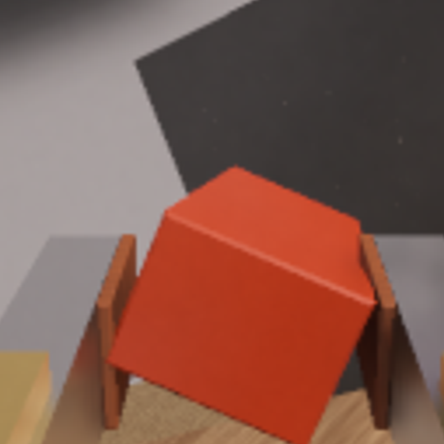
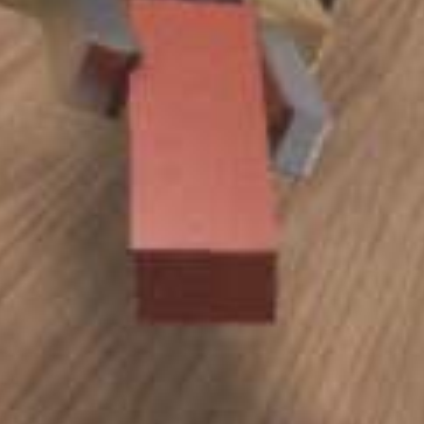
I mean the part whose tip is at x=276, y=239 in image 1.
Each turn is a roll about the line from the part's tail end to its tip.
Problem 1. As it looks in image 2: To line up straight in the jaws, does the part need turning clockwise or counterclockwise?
clockwise
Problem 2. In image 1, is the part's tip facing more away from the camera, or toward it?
away
